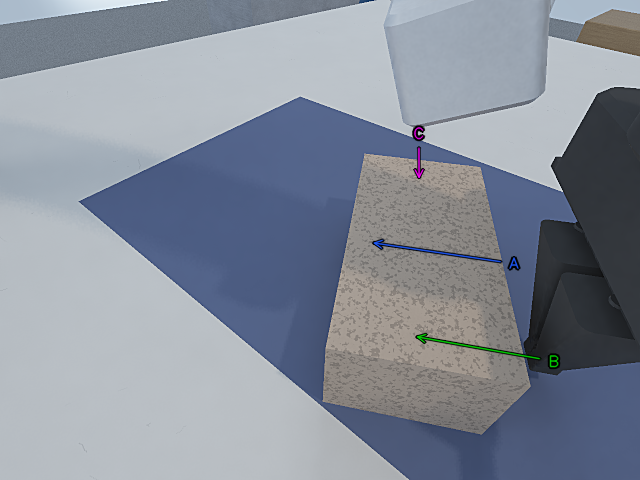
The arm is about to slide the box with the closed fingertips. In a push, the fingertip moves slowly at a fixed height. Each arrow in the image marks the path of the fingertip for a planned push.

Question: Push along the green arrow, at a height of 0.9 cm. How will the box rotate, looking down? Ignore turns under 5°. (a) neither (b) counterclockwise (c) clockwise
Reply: c

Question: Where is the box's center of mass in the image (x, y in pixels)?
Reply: [412, 268]
